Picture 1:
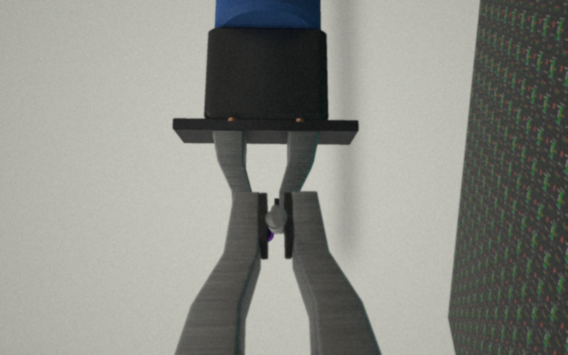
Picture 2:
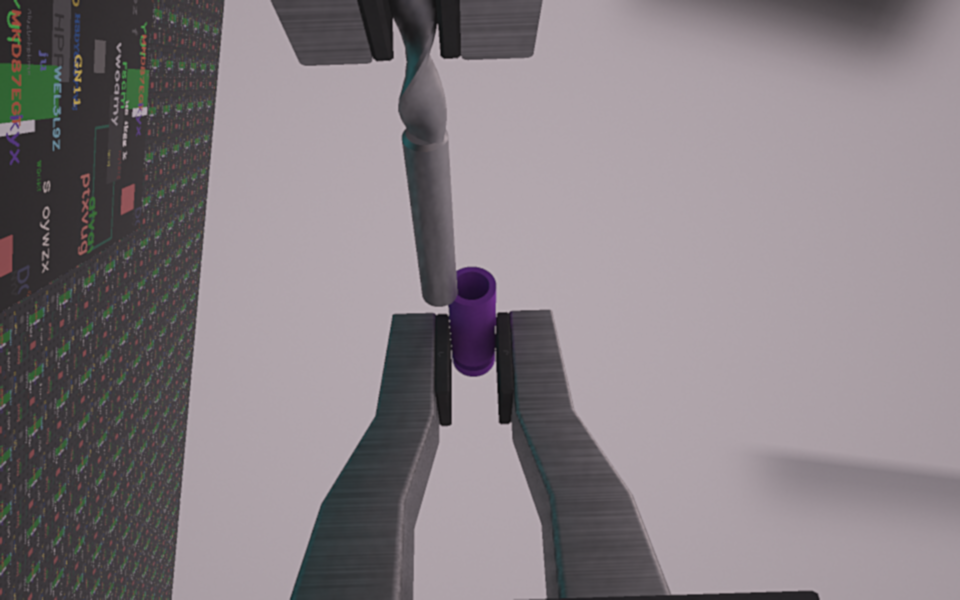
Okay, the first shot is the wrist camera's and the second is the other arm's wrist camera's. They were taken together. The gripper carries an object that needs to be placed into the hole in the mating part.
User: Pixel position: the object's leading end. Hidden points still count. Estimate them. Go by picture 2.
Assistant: (439, 294)
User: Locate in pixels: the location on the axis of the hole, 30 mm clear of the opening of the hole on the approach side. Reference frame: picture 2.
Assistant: (467, 154)
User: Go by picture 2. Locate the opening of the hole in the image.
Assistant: (471, 285)
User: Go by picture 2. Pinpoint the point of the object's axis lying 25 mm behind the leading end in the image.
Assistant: (429, 188)
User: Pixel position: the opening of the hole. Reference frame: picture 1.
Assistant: (264, 233)
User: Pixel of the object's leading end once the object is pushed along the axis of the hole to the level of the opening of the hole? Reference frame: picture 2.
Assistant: (440, 299)
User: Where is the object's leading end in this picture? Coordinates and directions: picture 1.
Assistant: (276, 226)
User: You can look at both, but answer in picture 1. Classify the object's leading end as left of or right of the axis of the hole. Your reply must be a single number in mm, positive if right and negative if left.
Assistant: +5.6
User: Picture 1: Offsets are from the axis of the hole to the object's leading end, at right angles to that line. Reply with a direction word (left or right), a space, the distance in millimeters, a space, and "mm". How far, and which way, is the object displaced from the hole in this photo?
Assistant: right 5.6 mm
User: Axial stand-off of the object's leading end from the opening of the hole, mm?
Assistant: 1.3 mm
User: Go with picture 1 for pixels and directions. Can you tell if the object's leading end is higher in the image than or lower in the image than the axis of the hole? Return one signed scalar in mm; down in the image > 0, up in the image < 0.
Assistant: -2.8
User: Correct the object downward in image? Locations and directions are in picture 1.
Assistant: Yes
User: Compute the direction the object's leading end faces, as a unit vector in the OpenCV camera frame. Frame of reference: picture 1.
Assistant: [-0.02, 0.16, 0.99]
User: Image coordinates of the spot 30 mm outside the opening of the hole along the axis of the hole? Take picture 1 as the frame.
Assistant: (261, 231)
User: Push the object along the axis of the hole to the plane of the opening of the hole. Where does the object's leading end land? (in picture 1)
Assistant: (276, 227)
